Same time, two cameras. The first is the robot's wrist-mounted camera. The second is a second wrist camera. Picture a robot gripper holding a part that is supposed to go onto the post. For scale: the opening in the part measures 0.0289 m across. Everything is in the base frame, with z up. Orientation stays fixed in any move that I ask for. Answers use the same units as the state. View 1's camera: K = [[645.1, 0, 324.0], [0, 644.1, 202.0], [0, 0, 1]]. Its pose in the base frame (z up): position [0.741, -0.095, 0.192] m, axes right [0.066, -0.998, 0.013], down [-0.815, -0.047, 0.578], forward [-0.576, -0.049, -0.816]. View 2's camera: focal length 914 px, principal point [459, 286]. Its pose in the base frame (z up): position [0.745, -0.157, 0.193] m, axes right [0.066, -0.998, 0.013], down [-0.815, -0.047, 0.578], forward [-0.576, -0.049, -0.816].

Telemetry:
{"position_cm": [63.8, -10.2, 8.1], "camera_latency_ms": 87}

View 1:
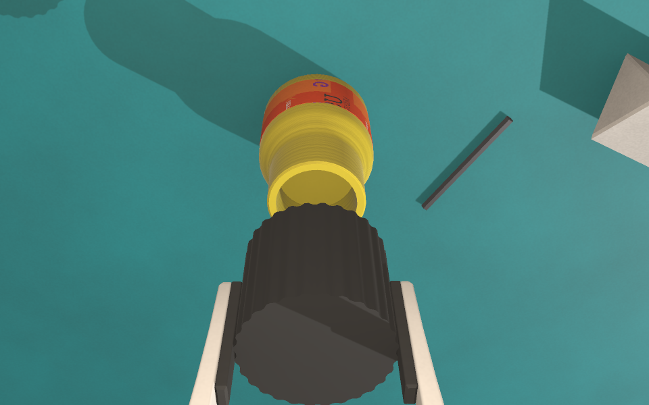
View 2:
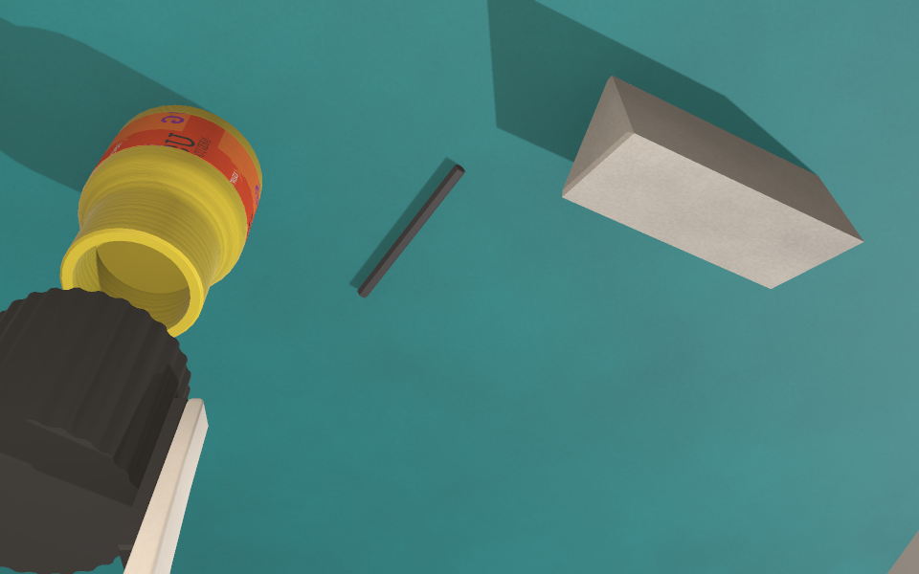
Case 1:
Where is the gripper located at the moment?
[63.8, -10.2, 8.1]
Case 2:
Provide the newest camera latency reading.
87 ms
